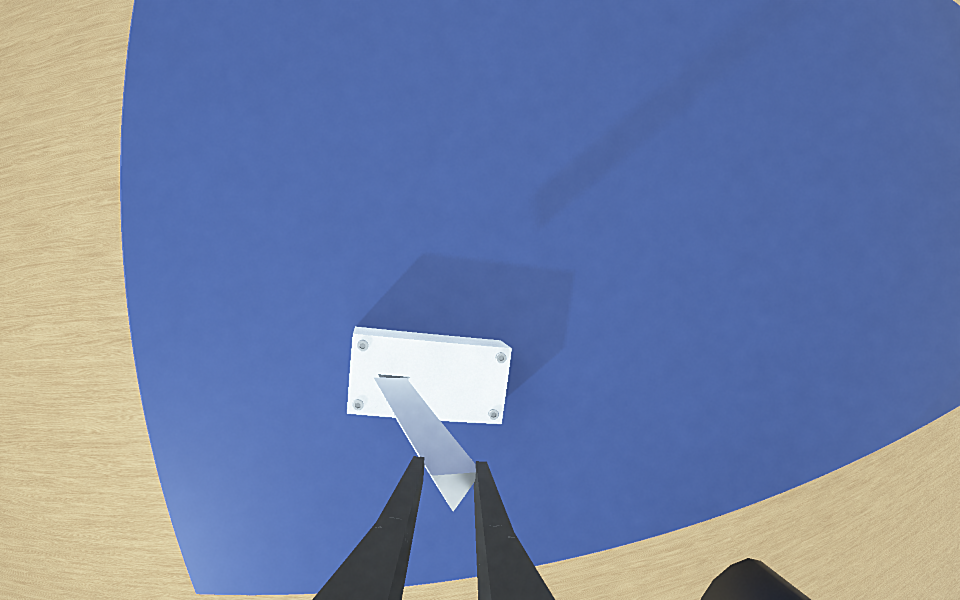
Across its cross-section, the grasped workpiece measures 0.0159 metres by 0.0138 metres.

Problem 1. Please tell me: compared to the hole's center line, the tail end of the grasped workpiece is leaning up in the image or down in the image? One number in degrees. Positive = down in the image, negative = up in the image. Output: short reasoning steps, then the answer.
Tip at (389, 387)
50 mm back along its center line: (417, 429)
If it were straight, that would be at (393, 421)
The difference has a component of 9.9 px down in the image
At about 2.48 px/mm, that's 9.9 / 2.48 = 4.0 mm
Its tail end leans asin(4.0 / 50) = 5° that way, so its tip points up in the image
=> 5

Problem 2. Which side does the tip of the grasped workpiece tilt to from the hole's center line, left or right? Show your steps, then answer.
Tip at (389, 387)
50 mm back along its center line: (417, 429)
If it were straight, that would be at (393, 421)
The difference has a component of 23.8 px right
At about 2.65 px/mm, that's 23.8 / 2.65 = 9.0 mm
Its tail end leans asin(9.0 / 50) = 10° that way, so its tip points left
=> Left

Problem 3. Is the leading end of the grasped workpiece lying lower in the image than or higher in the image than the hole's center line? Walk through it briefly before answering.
Tip at (389, 387), hole at (393, 384)
Gap along the axis ≈ 26.4 mm
Pushed straight in, it lands at (388, 373)
Its miss has a component of 11.0 px up in the image
Scale that way ≈ 1.85 px/mm
Offset = 11.0 / 1.85 = 5.9 mm
=> Higher

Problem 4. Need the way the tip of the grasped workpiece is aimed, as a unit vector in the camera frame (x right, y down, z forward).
[-0.37, -0.17, 0.91]
